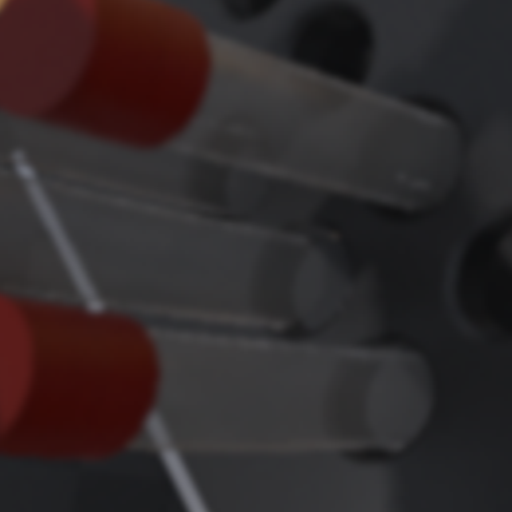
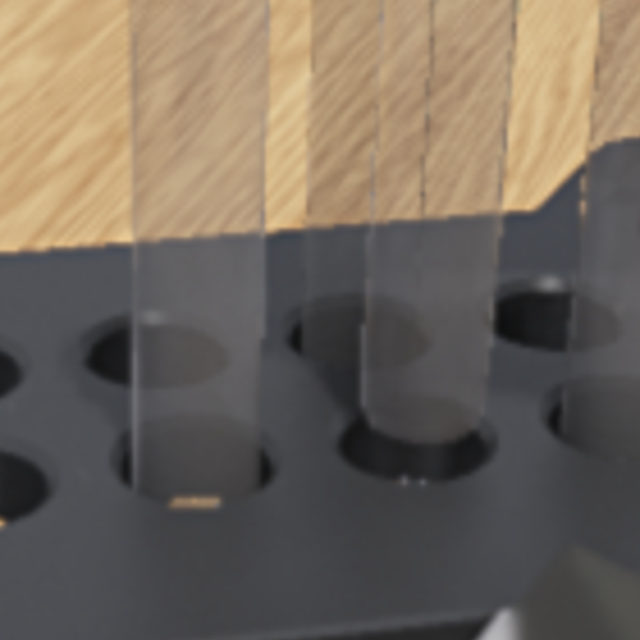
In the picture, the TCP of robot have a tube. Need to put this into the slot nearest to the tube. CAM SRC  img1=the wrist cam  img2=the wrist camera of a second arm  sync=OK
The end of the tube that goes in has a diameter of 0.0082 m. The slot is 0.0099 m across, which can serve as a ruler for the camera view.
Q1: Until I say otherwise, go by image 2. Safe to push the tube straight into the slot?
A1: Yes. It's lined up and straight, so push it straight in.
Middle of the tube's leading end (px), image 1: [291, 282]
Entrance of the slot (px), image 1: [300, 279]
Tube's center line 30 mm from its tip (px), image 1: [68, 243]
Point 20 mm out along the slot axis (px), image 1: [165, 256]
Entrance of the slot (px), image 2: [413, 436]
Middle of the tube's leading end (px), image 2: [422, 414]
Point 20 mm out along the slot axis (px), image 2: [429, 162]
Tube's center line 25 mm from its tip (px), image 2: [445, 61]
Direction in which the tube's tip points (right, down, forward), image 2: [-0.02, 0.88, 0.48]
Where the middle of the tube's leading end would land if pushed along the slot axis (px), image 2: [420, 437]
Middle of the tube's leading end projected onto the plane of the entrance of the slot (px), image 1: [301, 283]

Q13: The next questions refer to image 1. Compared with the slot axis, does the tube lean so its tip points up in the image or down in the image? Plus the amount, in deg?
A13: 0 degrees
